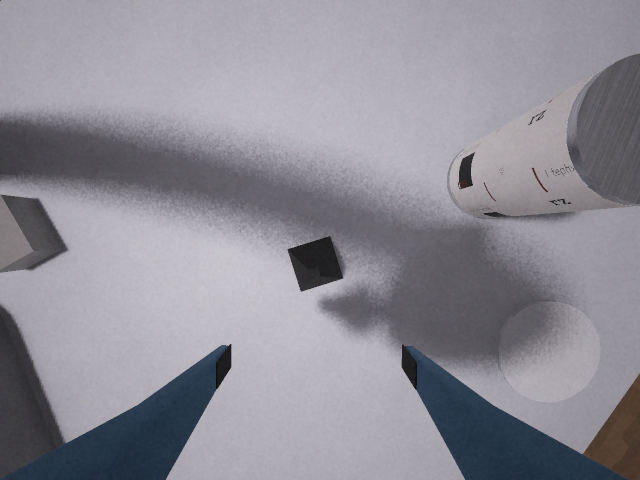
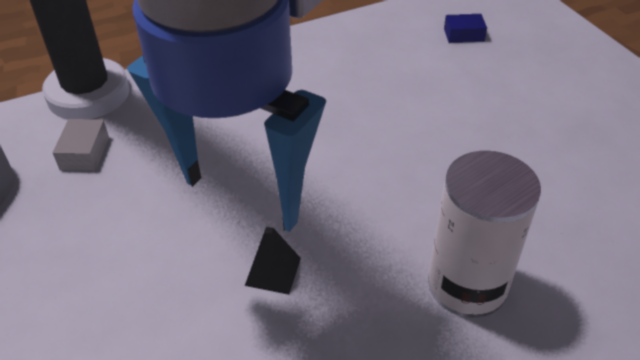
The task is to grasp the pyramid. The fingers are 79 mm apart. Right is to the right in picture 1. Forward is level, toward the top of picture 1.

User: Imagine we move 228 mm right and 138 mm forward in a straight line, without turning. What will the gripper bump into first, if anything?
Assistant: The can
